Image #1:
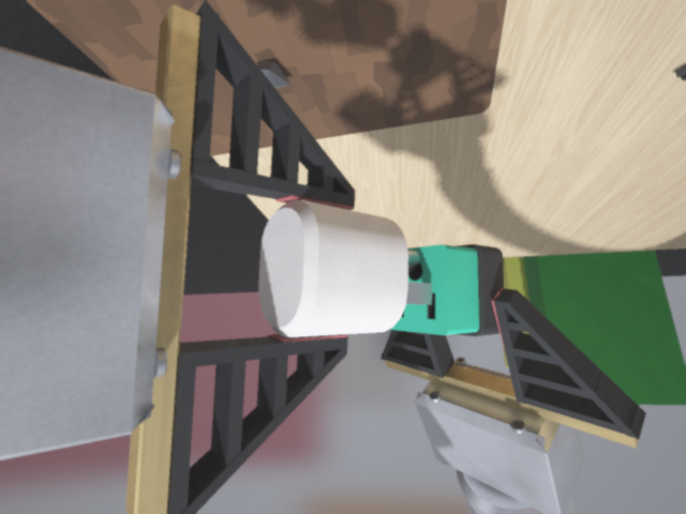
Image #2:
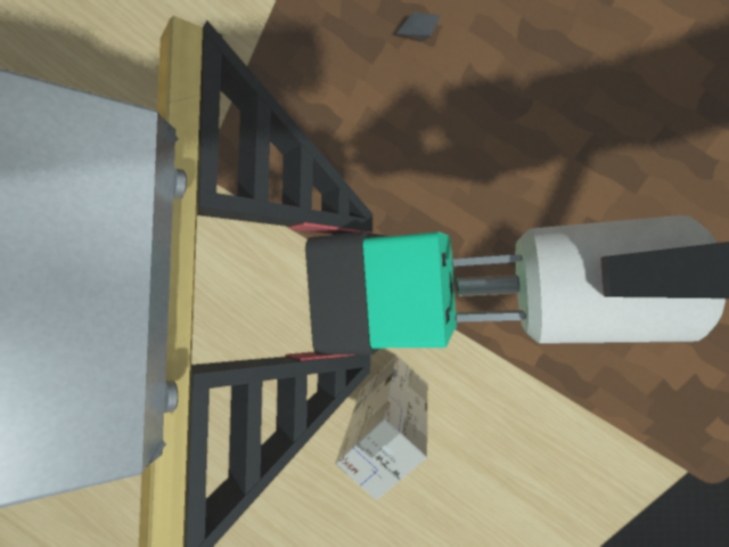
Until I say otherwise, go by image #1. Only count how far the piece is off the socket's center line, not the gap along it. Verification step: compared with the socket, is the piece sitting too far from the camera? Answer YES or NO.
NO

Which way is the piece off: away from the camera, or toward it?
toward

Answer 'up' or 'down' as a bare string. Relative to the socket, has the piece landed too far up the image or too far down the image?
up

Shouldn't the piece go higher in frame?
No
